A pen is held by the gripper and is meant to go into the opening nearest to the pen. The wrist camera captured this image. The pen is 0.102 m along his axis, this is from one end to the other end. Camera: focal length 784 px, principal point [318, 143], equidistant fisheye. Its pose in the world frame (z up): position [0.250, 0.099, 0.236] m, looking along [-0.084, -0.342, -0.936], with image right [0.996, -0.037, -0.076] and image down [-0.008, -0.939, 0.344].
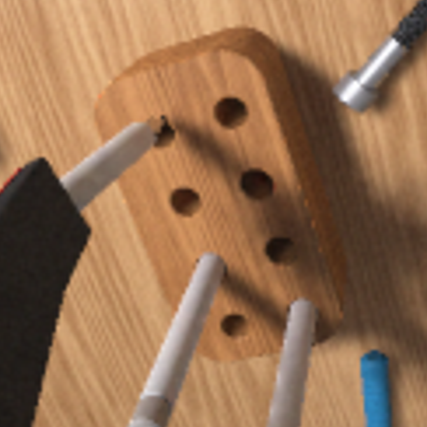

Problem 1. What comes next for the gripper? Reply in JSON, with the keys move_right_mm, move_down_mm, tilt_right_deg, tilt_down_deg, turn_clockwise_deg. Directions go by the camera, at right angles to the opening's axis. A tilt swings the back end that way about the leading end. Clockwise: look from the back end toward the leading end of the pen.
{"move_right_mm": -2.7, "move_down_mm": 5.8, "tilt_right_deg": 6, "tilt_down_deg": 1, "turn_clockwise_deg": 0}
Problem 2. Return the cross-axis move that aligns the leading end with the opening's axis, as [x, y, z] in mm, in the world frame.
[-2.9, -5.7, 0.0]
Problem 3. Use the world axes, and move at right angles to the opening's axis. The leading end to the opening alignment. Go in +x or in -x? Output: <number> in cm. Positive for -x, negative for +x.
0.29
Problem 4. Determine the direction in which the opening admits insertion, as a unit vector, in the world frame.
[0.00, 0.00, -1.00]
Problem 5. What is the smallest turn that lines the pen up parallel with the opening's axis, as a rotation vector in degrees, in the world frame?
[1, 6, 0]
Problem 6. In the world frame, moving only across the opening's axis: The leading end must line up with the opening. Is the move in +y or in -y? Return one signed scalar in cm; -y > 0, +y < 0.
0.57
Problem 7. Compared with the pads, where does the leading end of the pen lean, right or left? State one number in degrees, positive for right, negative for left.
8.2
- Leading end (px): [165, 116]
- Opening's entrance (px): [158, 134]
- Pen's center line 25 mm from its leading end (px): [130, 145]
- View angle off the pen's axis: 27.5°
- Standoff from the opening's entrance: 0.16 cm
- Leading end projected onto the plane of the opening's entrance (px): [166, 114]
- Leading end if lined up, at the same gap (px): [157, 135]
